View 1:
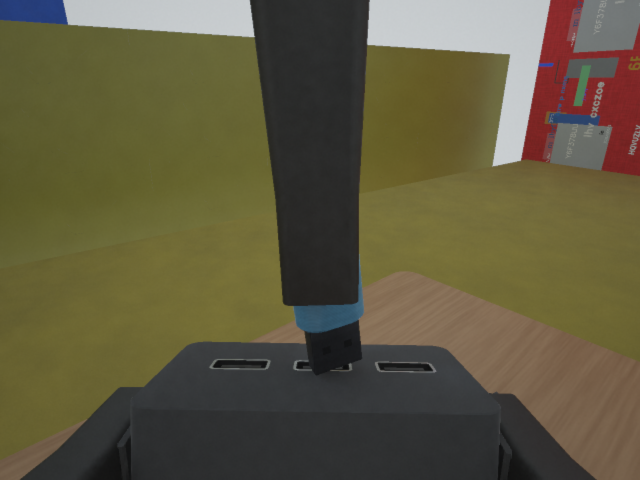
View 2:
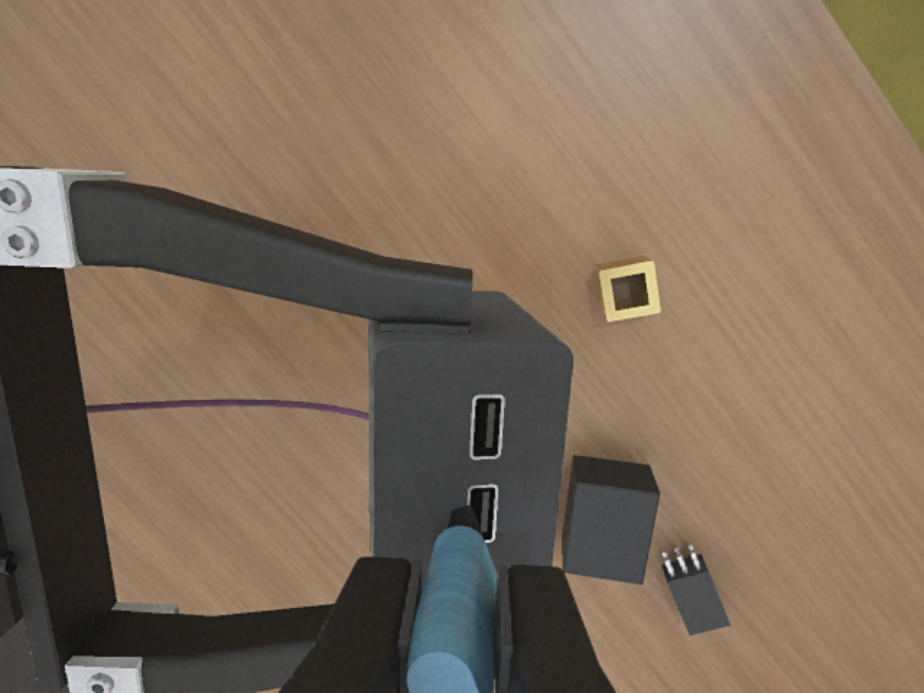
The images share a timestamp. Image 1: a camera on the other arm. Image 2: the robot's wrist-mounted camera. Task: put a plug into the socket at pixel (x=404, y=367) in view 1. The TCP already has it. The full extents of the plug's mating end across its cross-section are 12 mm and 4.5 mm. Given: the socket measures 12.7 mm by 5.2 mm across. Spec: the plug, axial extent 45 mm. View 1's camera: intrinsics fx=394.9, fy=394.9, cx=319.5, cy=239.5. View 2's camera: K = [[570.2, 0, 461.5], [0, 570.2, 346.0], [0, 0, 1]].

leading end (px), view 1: [335, 362]
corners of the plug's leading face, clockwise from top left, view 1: [308, 365], [354, 350], [362, 359], [315, 376]
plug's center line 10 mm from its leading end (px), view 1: [331, 325]
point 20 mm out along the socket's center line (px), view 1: [407, 285]
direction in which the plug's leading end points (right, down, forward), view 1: [0.11, 0.94, 0.32]
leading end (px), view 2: [470, 533]
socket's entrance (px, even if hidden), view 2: [476, 593]
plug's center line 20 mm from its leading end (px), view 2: [462, 589]
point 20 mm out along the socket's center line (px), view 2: [498, 669]
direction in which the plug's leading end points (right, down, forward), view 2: [0.08, -0.16, 0.98]
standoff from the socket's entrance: 1.7 mm
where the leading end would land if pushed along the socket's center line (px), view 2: [469, 528]
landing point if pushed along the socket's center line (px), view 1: [335, 369]

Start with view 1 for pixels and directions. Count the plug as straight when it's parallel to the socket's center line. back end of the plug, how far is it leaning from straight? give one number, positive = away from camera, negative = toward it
-16.1°

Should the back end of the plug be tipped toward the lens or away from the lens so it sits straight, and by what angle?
Away from the lens, 16.1°

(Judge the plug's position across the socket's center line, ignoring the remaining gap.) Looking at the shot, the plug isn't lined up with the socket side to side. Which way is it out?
Left

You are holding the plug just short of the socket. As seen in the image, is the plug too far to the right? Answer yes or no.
No

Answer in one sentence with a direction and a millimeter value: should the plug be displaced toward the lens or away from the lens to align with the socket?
It should be displaced 4.7 mm away from the lens.

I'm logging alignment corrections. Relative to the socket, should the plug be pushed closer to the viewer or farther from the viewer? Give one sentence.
It should be pushed farther from the viewer.

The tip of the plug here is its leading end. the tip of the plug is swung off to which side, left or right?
right

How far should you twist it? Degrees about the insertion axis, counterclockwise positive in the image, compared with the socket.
-21.5

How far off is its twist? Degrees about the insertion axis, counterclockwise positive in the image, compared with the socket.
+21.5

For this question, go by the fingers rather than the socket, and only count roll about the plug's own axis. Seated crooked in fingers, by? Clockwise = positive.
-21.8°

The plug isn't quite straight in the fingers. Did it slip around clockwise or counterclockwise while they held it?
It slipped around counterclockwise, 21.8 degrees.
